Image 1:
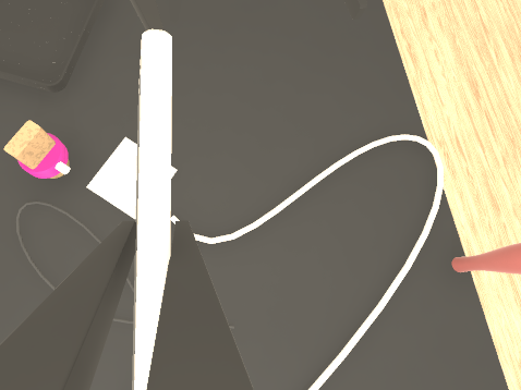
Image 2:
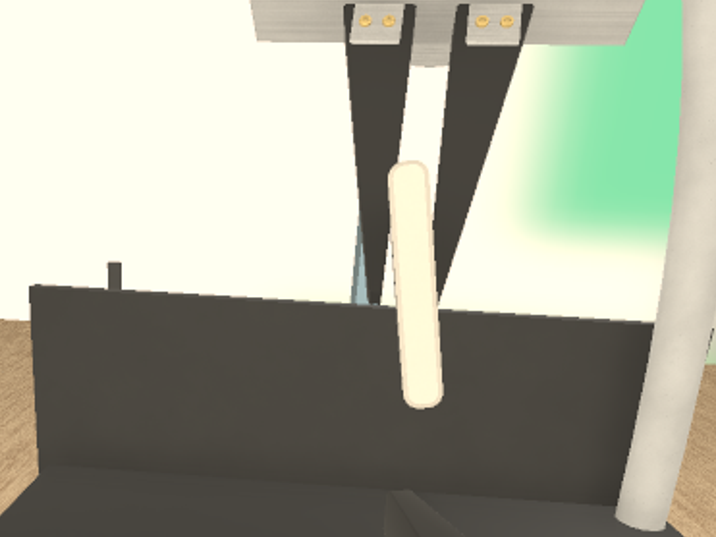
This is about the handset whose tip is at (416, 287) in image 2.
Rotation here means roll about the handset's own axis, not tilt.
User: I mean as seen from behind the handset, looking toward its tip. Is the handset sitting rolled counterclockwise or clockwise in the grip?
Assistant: Clockwise
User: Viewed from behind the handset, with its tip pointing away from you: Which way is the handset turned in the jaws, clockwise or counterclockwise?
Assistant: Clockwise
